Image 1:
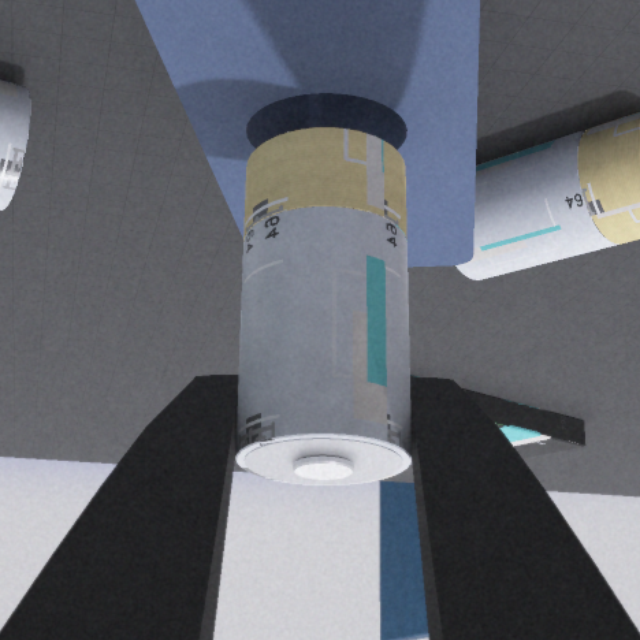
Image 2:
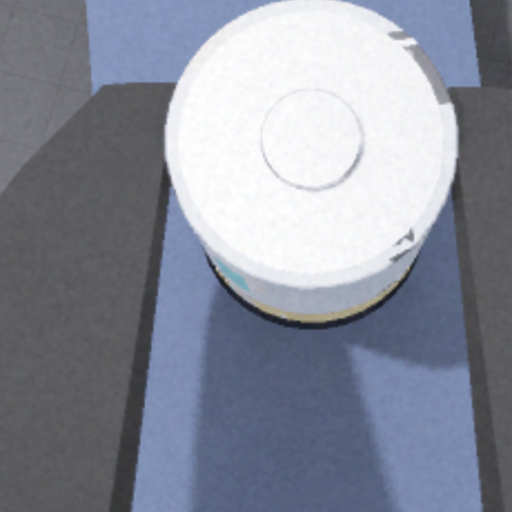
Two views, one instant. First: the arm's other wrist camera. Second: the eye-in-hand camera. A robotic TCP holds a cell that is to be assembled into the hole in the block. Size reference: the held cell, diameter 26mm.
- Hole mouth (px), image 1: (326, 133)
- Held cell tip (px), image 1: (325, 169)
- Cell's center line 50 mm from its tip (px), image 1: (323, 463)
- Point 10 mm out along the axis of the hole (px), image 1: (325, 189)
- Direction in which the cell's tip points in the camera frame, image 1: [0.02, -0.93, 0.38]
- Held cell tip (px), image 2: (312, 207)
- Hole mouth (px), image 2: (311, 216)
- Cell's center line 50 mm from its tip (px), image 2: (311, 140)
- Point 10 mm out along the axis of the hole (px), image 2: (312, 198)
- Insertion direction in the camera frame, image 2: [0.02, 0.28, 0.96]
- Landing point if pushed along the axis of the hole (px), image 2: (312, 218)
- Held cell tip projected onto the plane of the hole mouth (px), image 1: (326, 133)
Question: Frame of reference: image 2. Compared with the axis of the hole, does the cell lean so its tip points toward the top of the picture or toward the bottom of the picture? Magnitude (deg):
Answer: Up, 5°
